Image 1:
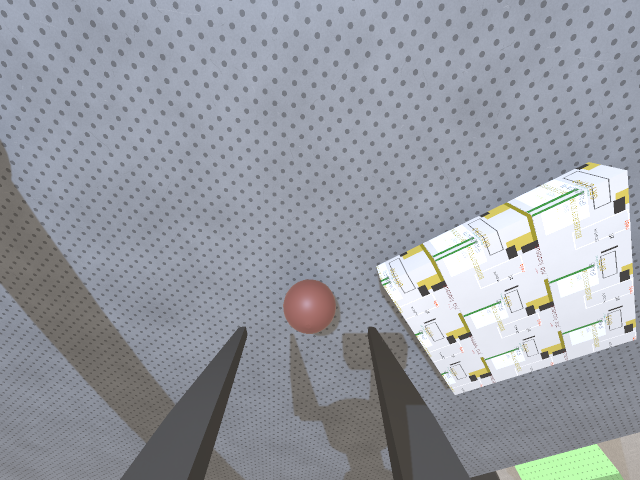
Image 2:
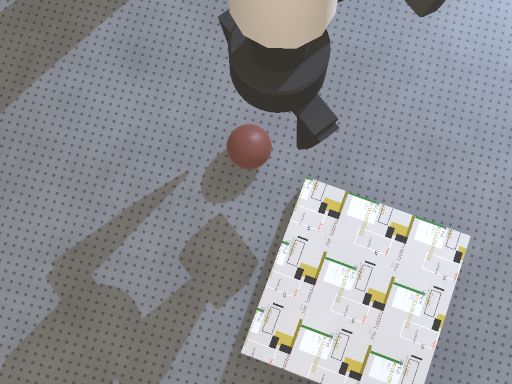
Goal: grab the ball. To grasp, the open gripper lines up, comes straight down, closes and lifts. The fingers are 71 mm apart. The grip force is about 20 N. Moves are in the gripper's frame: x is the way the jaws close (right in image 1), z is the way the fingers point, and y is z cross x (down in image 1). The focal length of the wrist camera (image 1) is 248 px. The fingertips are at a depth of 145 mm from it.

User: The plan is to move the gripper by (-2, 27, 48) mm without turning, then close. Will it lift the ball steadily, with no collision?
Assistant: Yes

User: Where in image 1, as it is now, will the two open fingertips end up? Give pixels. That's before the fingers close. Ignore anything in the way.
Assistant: (265, 306) and (353, 306)

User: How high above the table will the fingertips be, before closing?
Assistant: 22 mm

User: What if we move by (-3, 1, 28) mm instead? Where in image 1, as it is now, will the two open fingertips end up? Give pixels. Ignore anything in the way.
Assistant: (253, 299) and (357, 299)

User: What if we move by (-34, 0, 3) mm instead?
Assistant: (192, 326) and (310, 326)

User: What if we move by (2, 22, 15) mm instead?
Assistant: (260, 335) and (364, 335)

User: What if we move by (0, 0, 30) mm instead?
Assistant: (258, 295) and (360, 295)

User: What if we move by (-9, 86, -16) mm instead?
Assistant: (246, 434) and (348, 435)

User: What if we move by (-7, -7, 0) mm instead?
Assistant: (232, 321) and (356, 321)

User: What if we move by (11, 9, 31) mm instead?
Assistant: (275, 304) and (375, 304)

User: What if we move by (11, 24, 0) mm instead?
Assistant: (270, 357) and (383, 357)
